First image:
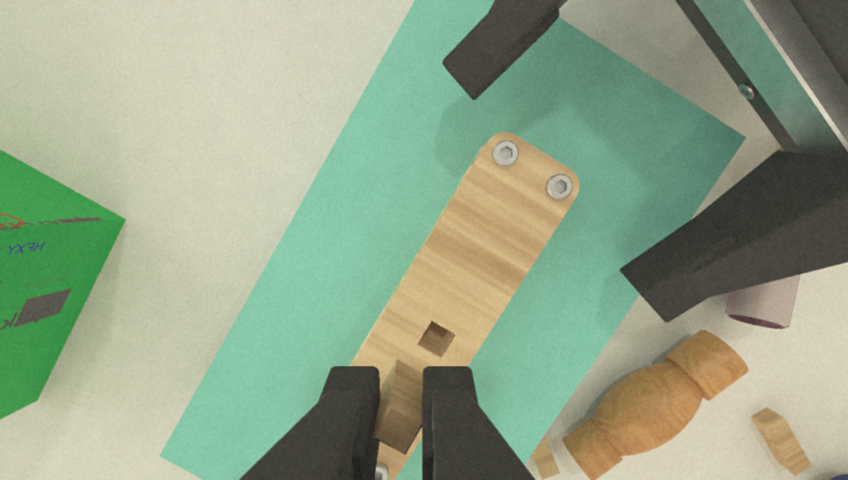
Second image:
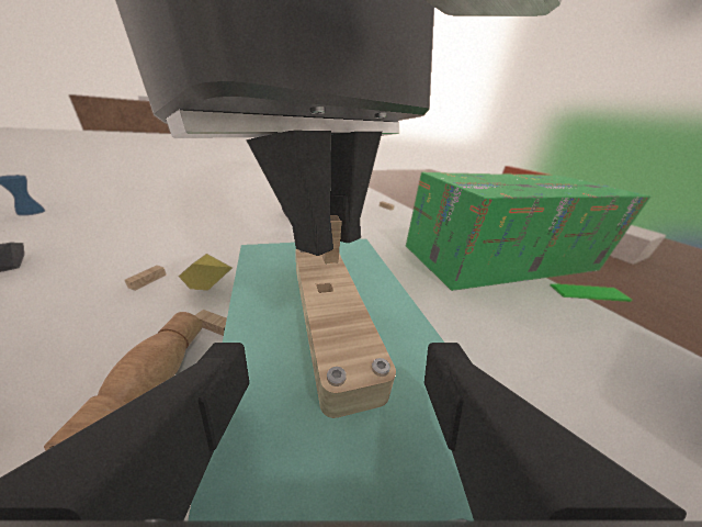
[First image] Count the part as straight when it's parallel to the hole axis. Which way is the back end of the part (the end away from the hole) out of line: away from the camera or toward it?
Toward it
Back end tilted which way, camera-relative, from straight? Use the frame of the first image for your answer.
Toward the camera.
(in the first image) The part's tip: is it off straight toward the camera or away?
Away, by 3°.
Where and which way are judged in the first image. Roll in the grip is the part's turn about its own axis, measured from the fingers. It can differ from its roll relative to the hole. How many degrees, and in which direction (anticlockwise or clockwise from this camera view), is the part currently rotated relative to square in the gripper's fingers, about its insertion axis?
30°, clockwise
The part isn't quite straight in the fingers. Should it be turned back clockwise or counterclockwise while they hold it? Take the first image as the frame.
It should be turned back counterclockwise, 30 degrees.
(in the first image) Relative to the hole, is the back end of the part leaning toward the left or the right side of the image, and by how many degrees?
Toward the right side, 2 degrees
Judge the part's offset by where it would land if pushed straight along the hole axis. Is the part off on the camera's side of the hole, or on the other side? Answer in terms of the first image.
the other side
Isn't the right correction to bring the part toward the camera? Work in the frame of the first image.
Yes
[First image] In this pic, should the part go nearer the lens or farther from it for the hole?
Nearer
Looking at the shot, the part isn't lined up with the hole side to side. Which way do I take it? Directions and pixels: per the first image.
Right
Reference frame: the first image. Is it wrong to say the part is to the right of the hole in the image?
Yes
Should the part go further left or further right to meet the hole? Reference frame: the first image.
right
